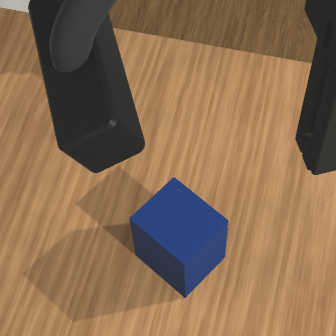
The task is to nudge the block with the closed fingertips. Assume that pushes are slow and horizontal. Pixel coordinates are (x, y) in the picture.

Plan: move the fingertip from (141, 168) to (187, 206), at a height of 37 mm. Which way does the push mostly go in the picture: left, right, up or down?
right

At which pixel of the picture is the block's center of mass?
(179, 238)

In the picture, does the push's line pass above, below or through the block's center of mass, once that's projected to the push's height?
Above it

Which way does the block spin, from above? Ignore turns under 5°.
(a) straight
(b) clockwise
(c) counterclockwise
b
